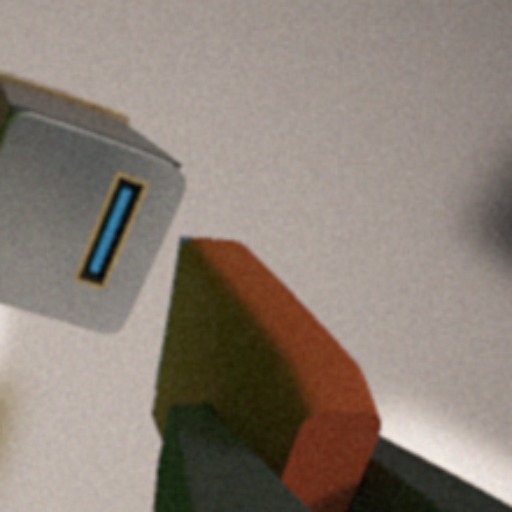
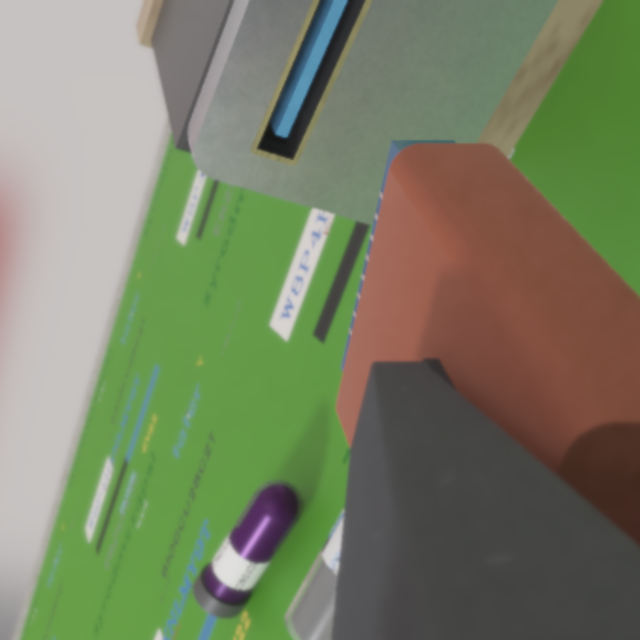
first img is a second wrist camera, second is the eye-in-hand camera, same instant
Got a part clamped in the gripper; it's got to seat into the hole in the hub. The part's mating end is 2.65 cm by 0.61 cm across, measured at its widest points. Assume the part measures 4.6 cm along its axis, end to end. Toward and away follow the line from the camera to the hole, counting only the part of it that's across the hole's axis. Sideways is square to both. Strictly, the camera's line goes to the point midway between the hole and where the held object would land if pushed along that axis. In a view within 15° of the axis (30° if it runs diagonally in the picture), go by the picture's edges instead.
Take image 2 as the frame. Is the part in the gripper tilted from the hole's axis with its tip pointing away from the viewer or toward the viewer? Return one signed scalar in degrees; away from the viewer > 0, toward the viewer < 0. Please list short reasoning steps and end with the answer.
If it were straight, the part would be seen about 33° from end-on
It's seen about 33° from end-on
Its rear end leans 33 - 33 = 0°
Answer: 0
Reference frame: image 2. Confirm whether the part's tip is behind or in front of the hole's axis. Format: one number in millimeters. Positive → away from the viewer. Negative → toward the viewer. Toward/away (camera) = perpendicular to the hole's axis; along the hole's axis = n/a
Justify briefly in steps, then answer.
Image 2: tip at (392, 263), hole at (312, 69)
Image 1: tip at (184, 316), hole at (110, 232)
Let g be the gap along the axis, d the offset away from image 2's camera, and s the offset to the right in image 2
s ≈ -3.7 mm
In image 2 it looks 21.2 mm out along the axis: 0.36 g + 0.93 d + 0.03 s = 21.2
In image 1 it looks 16.9 mm out along the axis: 0.37 g - 0.93 d + 0.06 s = 16.9
Solving: g = 52.6 mm, d = 2.5 mm
Answer: 2.5
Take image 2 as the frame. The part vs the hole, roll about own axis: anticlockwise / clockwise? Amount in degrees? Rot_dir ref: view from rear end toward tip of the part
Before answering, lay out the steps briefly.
Across its tip, its midline runs from (363, 263) to (420, 263)
Matched to the hole, that would run from (366, 255) to (417, 270)
So it's rolled about 16° anticlockwise
Answer: 16° anticlockwise
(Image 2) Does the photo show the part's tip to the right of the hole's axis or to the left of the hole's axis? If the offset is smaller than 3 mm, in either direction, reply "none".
left
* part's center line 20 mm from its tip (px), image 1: (226, 384)
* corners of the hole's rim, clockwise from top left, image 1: (119, 176), (144, 185), (102, 286), (77, 278)
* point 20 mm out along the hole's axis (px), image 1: (129, 264)
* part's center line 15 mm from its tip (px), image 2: (434, 338)
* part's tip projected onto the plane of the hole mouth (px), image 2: (298, 99)
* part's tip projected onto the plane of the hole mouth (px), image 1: (118, 215)
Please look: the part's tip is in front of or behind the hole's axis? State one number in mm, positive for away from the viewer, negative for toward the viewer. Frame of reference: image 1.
-2.6
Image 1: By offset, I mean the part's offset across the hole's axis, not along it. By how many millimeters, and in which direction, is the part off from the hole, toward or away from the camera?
2.6 mm toward the camera
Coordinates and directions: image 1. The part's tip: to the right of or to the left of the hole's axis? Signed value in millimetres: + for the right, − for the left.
3.6
